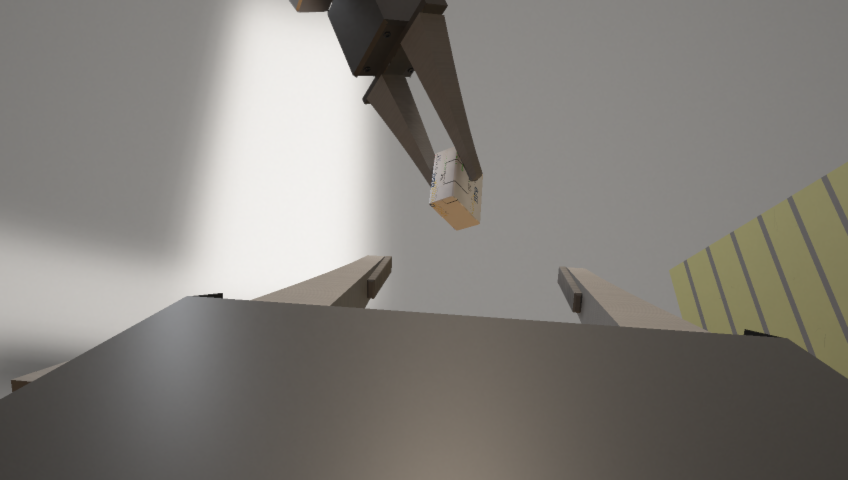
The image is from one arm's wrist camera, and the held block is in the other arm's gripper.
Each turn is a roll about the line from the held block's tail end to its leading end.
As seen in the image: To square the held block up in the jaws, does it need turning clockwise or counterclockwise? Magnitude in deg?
counterclockwise, 27 degrees
